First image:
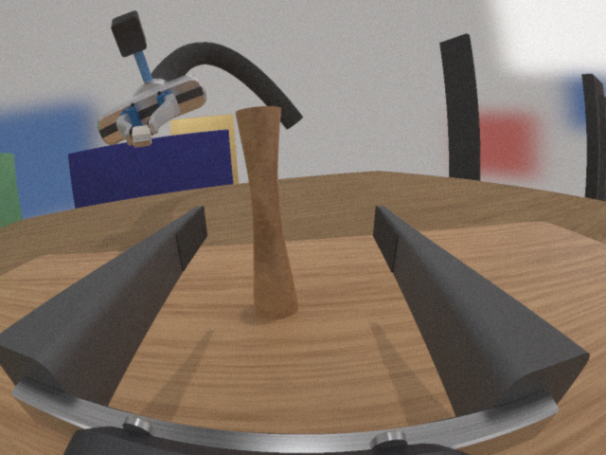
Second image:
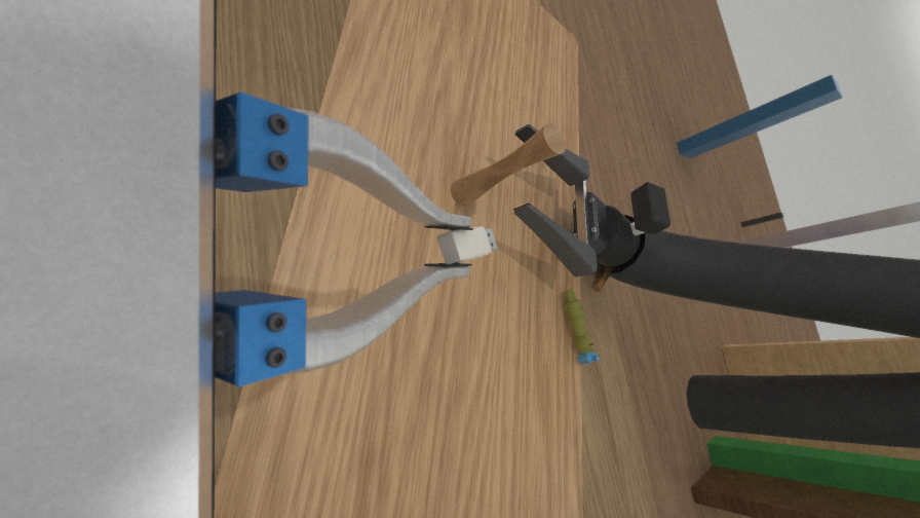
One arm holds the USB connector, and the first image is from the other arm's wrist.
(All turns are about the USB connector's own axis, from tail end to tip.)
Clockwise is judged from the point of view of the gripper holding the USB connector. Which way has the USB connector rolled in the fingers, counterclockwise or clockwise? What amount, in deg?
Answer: counterclockwise, 18°

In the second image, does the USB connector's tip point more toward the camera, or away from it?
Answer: away

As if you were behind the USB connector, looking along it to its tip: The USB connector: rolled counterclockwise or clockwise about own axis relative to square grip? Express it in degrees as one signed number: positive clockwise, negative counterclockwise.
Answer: -18

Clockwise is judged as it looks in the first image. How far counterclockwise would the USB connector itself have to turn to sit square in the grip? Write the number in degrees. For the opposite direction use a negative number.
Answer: 18
